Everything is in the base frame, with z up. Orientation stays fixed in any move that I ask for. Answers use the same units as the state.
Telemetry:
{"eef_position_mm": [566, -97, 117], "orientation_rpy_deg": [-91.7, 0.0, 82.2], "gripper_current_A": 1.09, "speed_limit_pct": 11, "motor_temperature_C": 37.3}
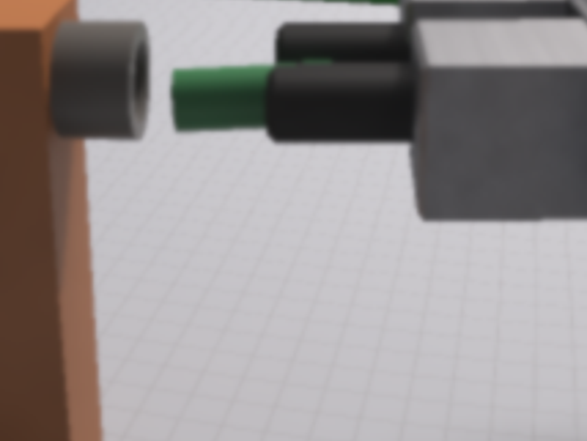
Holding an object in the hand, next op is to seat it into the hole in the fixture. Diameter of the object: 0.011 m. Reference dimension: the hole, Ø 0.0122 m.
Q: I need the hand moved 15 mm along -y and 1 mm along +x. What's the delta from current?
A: [1, -15, 0]
